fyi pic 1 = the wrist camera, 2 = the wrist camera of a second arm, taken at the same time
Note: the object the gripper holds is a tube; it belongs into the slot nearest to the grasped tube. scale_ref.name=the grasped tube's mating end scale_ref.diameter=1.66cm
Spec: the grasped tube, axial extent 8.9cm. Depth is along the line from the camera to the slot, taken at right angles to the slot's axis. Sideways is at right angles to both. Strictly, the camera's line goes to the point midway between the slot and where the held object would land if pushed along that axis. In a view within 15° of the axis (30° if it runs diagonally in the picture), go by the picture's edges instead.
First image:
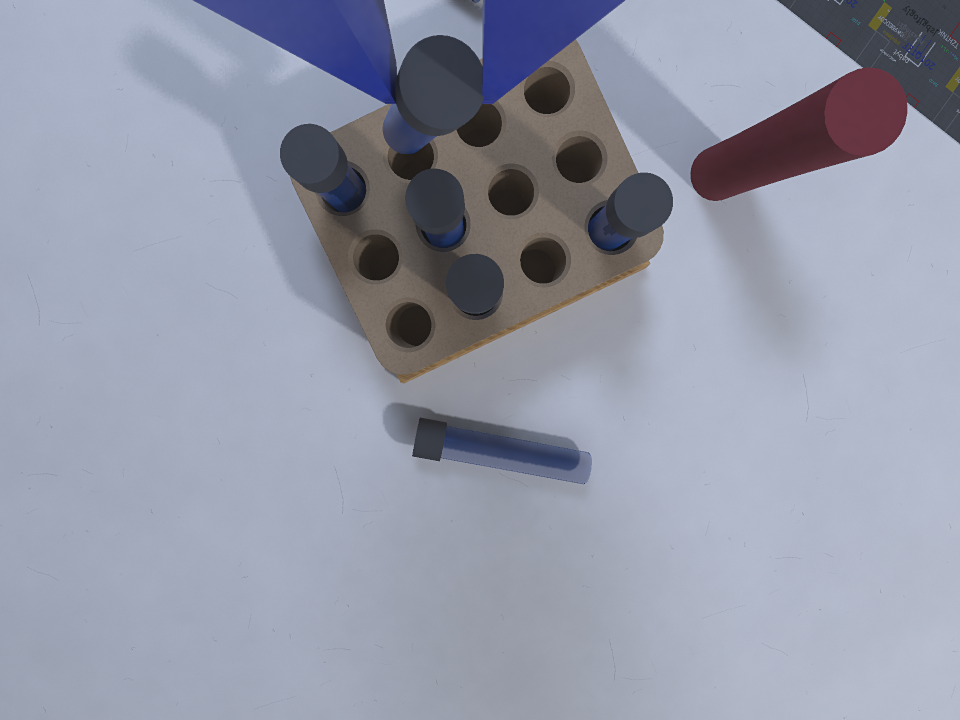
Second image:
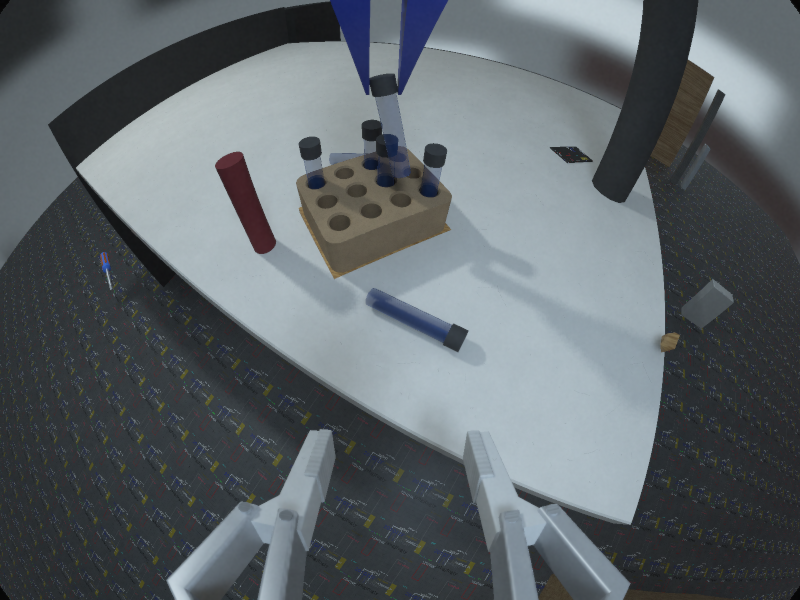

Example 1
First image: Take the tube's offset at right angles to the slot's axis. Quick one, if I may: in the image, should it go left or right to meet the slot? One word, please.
left

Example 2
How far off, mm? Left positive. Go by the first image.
-1.5 mm

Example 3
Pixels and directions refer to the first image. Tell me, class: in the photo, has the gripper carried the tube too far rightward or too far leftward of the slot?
It has carried it too far rightward.

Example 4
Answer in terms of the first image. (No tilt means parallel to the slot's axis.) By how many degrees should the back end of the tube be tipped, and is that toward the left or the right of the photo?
7°, toward the left.

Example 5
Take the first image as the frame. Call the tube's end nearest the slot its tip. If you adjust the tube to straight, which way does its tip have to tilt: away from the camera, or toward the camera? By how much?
Toward the camera, 15 degrees

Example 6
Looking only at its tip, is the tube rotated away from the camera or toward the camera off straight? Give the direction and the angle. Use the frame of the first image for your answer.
Away from the camera, 15°
